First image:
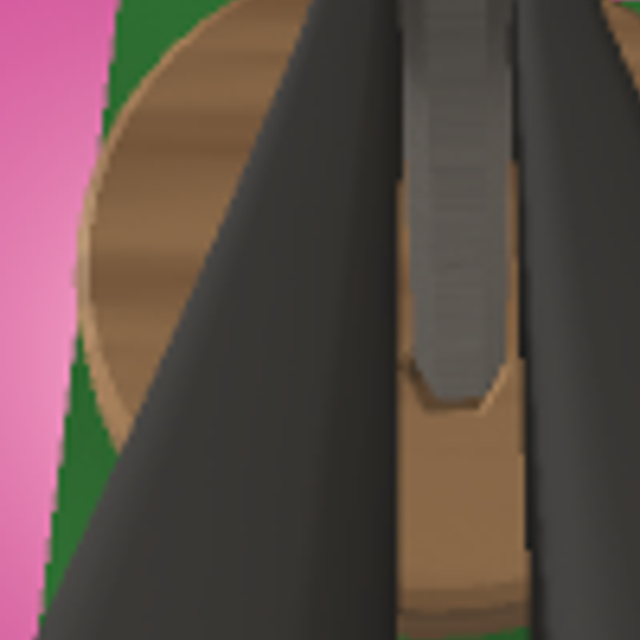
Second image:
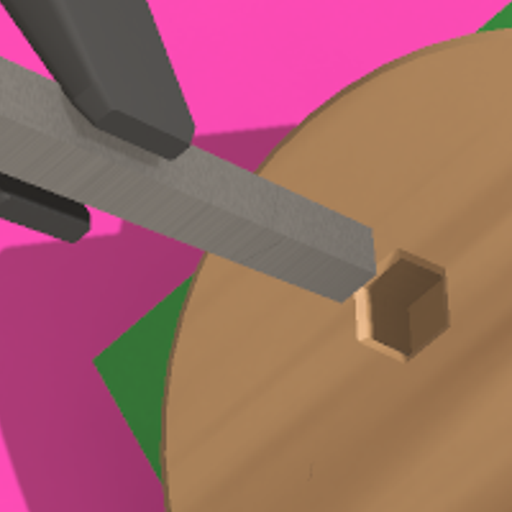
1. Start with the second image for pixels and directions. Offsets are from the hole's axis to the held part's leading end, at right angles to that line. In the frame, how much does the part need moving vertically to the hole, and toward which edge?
1.4 mm, toward the bottom edge

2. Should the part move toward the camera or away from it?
toward

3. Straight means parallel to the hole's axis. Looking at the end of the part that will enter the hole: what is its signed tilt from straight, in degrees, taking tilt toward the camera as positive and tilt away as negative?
-7.9°

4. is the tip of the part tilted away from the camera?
yes

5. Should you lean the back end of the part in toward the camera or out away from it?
away
